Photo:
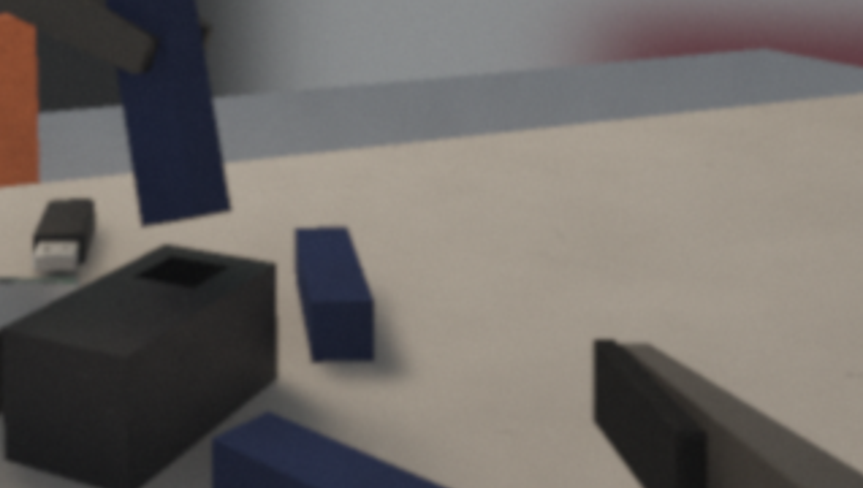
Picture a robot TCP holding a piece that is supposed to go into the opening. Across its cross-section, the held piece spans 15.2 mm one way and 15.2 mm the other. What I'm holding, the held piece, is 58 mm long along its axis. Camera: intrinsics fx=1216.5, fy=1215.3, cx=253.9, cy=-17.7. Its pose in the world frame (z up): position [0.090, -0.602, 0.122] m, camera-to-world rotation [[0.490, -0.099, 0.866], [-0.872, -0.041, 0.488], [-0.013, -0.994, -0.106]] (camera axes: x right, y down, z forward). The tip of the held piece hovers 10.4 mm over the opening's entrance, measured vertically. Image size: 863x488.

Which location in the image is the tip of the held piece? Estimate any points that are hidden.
(187, 219)
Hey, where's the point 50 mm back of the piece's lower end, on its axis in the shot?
(152, 8)
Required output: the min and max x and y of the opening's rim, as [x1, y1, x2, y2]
[132, 255, 230, 288]
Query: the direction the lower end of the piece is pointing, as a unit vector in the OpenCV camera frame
[0.18, 0.96, -0.20]
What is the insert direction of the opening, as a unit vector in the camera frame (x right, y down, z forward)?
[0.01, 0.99, 0.11]
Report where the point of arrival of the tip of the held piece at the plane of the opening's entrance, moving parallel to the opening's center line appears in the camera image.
(188, 263)
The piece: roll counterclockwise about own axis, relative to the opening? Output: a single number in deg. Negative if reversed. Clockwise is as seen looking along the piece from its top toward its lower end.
-1.3
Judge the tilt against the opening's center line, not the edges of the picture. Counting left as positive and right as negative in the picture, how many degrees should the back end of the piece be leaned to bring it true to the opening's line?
-8.3°
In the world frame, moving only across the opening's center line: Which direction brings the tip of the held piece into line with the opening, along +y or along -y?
-y
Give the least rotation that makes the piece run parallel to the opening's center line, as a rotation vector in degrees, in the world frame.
[17, -10, 0]
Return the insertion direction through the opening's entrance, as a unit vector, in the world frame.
[0.00, 0.00, -1.00]
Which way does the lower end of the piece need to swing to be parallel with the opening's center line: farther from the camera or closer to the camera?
farther
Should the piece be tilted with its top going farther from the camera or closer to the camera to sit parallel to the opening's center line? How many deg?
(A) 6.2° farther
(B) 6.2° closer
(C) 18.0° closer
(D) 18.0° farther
C
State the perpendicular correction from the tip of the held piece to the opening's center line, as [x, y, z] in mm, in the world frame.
[-5.3, -1.7, 0.0]
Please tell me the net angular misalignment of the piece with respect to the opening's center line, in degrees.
19.8°
